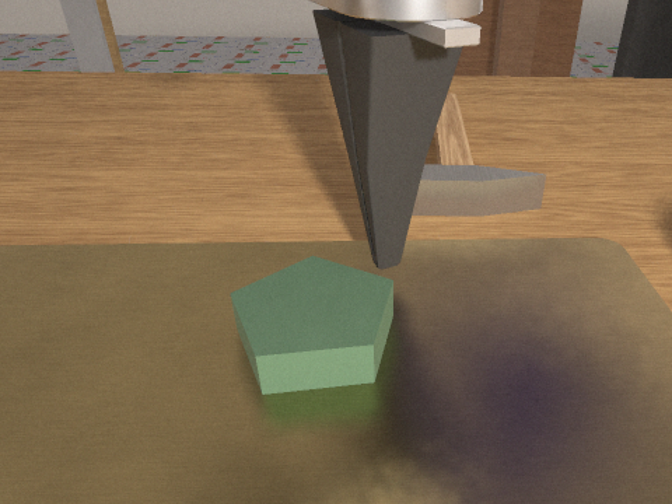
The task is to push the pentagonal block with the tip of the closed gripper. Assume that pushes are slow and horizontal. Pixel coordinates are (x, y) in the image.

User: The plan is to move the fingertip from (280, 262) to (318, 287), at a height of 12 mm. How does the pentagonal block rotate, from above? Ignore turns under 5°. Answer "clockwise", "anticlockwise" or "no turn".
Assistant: clockwise
